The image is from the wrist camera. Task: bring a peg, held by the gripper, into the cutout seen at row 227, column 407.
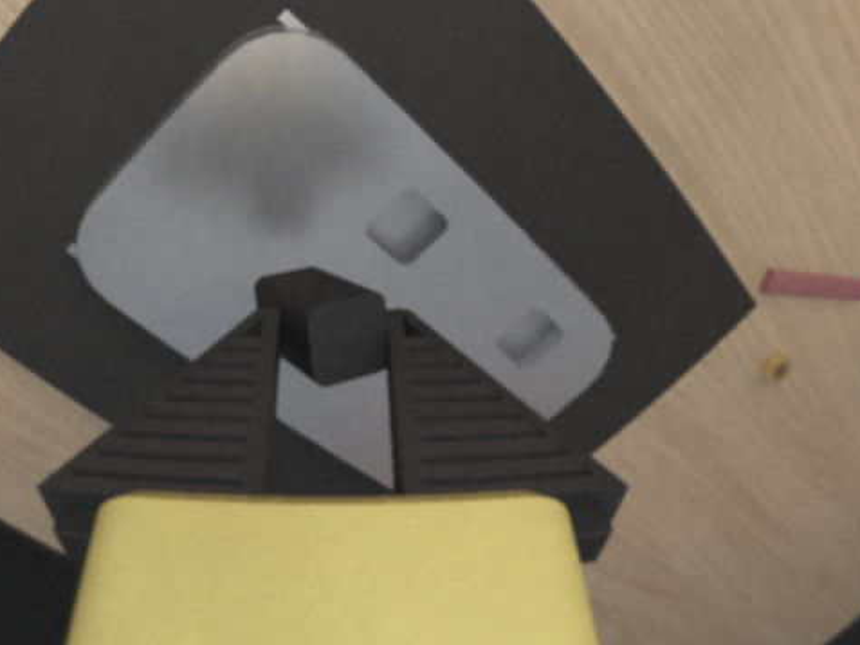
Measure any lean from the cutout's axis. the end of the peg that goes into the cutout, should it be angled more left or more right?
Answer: right
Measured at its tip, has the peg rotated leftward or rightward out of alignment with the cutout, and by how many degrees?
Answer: Leftward, 22°
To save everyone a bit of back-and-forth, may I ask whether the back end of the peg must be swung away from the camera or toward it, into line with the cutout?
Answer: Away
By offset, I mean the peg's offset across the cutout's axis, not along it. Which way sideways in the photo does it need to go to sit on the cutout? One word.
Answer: right
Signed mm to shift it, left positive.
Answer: -33 mm
